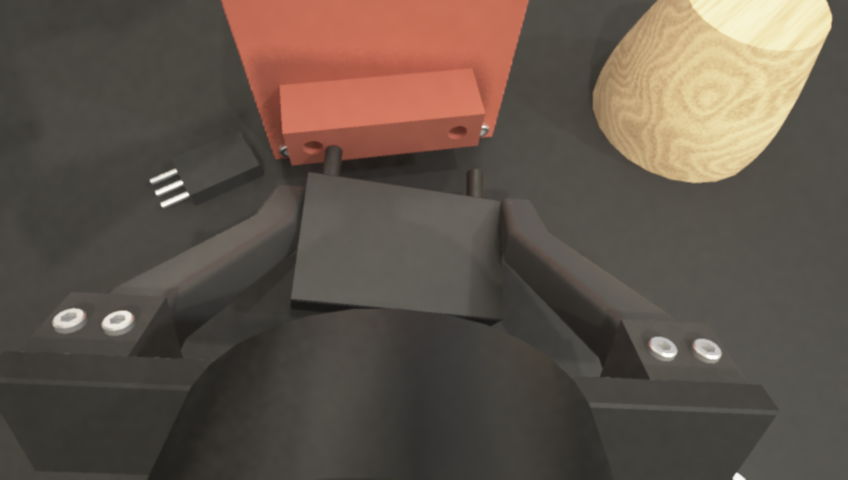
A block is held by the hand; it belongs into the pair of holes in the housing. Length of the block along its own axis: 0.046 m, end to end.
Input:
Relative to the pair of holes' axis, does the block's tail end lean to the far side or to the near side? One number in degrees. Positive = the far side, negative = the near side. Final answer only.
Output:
5
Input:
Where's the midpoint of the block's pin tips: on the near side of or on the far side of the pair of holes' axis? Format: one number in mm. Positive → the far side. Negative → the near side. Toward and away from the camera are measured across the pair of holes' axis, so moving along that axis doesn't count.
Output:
4.1
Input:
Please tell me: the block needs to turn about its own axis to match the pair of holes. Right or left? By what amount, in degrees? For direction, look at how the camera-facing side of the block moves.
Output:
left, 11°
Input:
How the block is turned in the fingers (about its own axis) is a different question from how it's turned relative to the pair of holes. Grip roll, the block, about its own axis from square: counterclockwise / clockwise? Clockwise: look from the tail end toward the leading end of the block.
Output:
clockwise
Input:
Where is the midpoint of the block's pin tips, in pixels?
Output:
(406, 160)
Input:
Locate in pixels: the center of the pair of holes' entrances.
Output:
(386, 140)
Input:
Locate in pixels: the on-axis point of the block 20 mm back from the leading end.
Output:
(403, 223)
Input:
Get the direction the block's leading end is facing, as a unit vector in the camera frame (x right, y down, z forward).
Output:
[0.04, -0.93, 0.37]
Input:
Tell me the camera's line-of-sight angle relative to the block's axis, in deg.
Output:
60°
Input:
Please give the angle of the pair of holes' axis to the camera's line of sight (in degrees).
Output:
52°
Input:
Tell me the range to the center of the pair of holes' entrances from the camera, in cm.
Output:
14.9 cm
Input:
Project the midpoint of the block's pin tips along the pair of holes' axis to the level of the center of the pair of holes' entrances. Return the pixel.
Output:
(403, 145)
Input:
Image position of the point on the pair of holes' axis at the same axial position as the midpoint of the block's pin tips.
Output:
(389, 154)
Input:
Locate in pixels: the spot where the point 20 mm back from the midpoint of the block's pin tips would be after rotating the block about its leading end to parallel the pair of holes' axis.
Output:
(418, 219)
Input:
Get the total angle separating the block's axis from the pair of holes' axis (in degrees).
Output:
13°
